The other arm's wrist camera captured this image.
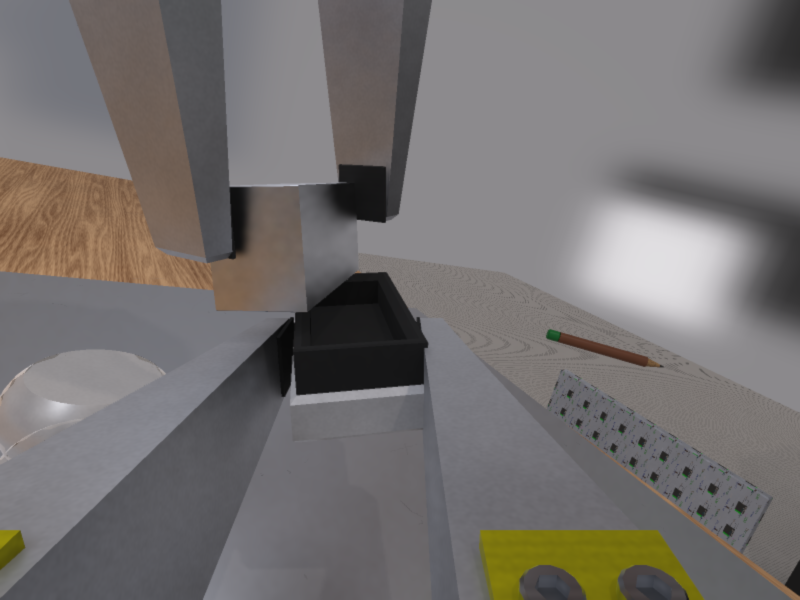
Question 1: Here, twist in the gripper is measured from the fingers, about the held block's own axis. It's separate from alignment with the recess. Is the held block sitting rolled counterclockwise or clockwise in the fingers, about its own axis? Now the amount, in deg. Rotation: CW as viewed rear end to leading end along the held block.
25.7° counterclockwise

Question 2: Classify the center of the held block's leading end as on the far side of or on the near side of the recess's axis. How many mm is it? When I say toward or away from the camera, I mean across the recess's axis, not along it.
3.2 mm to the far side

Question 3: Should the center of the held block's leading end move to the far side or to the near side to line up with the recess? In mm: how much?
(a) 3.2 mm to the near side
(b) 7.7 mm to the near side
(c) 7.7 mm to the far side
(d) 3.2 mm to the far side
a

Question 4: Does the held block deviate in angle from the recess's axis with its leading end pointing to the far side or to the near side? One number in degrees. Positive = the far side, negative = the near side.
-4.8

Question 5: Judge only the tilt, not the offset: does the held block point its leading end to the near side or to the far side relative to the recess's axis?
Near side

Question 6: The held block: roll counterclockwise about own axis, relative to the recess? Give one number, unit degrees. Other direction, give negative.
-18.4
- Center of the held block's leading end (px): (299, 287)
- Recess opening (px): (350, 302)
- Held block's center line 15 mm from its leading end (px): (295, 233)
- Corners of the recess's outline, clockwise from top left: (308, 278), (377, 274), (409, 335), (310, 342)
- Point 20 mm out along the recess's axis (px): (348, 232)
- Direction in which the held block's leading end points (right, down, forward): [0.02, 0.97, 0.25]
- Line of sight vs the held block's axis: 78.0°
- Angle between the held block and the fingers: 4.8°
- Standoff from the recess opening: 4.2 mm
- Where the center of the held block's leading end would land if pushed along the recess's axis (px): (300, 300)
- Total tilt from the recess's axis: 4.8°
